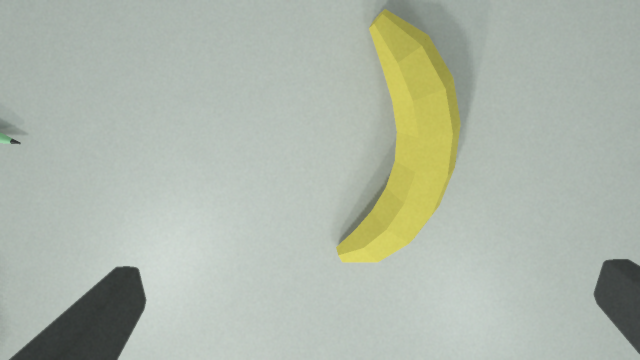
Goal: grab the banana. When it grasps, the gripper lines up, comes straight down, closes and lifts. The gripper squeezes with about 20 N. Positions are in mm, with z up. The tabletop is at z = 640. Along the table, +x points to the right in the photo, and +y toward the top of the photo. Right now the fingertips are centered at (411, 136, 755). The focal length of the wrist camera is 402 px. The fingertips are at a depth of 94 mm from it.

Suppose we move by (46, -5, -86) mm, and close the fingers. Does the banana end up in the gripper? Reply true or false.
false

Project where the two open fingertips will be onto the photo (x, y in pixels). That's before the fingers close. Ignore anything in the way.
(330, 169) and (576, 165)
